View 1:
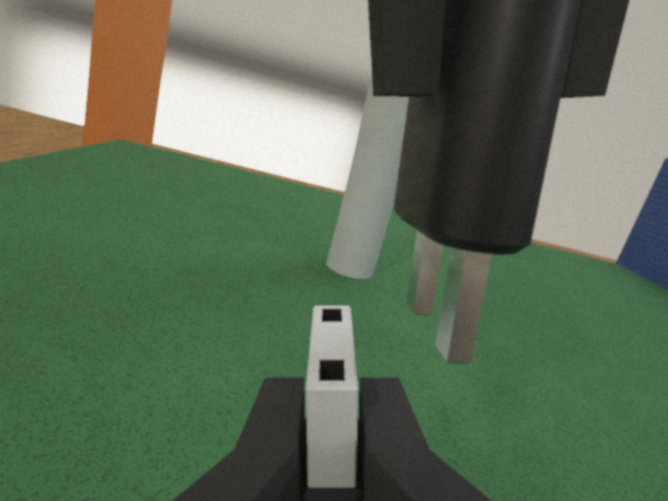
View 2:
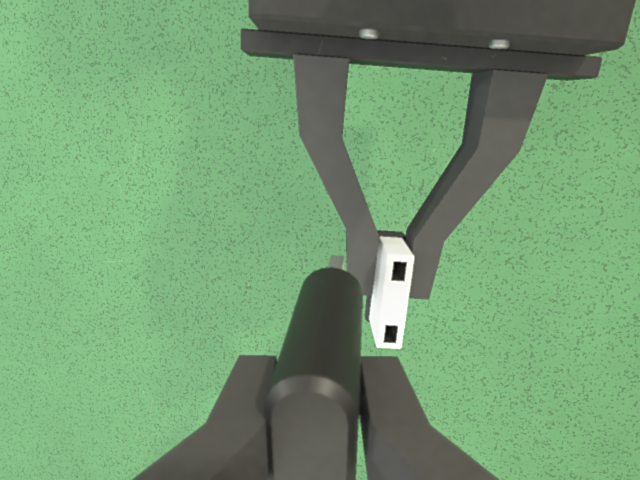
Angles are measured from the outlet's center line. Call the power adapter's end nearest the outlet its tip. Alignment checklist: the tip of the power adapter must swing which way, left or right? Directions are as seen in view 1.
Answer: right

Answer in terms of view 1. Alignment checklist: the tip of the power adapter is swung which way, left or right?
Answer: left

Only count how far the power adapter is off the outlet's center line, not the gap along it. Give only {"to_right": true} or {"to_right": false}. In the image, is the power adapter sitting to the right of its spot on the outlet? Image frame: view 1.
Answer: {"to_right": true}

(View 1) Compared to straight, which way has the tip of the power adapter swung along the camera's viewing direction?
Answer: Toward the camera

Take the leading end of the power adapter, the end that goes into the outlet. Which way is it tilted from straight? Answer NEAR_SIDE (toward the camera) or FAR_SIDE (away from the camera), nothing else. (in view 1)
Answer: NEAR_SIDE

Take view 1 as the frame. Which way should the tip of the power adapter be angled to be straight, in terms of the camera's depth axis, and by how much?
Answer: Away from the camera, 6°

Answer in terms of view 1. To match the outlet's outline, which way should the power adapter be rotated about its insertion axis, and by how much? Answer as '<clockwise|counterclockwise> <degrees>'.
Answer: clockwise 4
